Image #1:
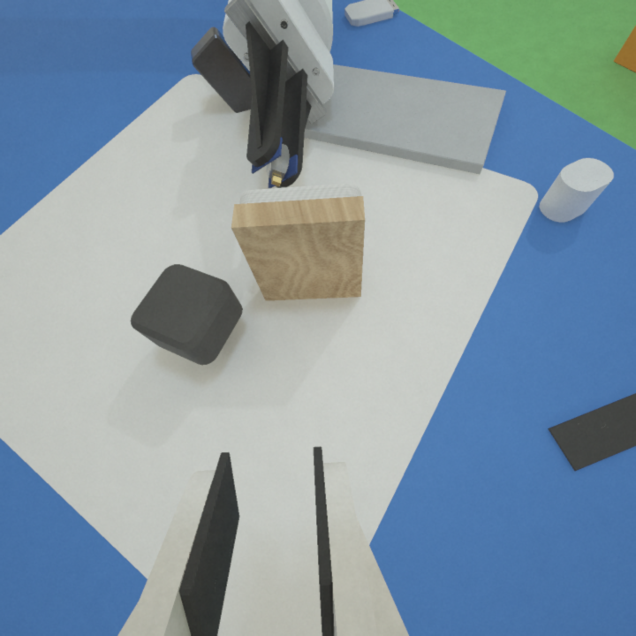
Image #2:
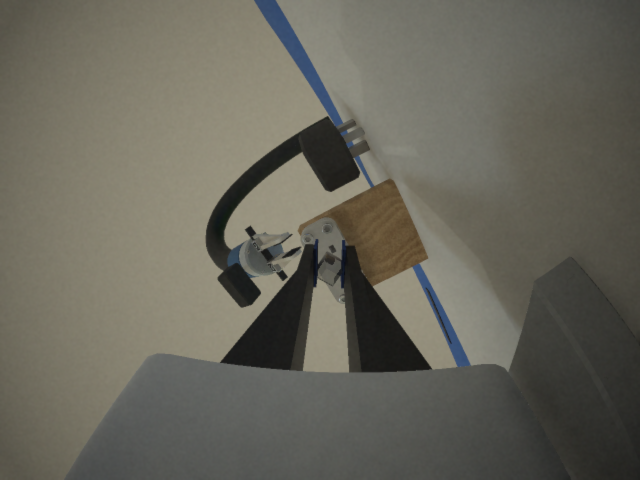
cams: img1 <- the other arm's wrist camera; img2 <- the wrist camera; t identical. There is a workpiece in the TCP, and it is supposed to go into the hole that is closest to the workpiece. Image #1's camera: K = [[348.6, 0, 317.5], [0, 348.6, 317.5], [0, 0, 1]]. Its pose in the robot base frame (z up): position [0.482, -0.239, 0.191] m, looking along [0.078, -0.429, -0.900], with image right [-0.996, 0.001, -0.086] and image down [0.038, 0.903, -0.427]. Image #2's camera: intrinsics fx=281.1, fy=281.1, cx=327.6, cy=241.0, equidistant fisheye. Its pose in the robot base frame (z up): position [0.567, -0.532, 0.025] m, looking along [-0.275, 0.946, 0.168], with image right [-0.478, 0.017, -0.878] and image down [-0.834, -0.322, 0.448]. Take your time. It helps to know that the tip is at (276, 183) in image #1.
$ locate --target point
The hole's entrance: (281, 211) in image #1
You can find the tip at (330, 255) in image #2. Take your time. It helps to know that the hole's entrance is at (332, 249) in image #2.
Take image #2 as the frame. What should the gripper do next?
Turn the workpiece 30.0° clockwise, as seen from its tail end. Shift the workpiece 1.4 mm to the right and 3.9 mm away from the viewer. Then guide it straight in.

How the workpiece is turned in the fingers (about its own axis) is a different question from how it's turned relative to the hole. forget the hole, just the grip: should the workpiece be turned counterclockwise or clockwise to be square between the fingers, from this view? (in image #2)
counterclockwise

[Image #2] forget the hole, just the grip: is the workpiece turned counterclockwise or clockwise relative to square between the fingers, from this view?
clockwise
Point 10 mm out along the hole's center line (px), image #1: (282, 196)
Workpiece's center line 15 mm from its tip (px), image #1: (277, 163)
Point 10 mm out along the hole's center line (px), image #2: (332, 254)
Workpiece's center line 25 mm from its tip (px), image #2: (329, 274)
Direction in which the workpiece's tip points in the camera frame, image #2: [0.02, -0.32, 0.95]
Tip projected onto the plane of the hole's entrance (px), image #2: (330, 243)
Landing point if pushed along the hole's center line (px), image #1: (274, 212)
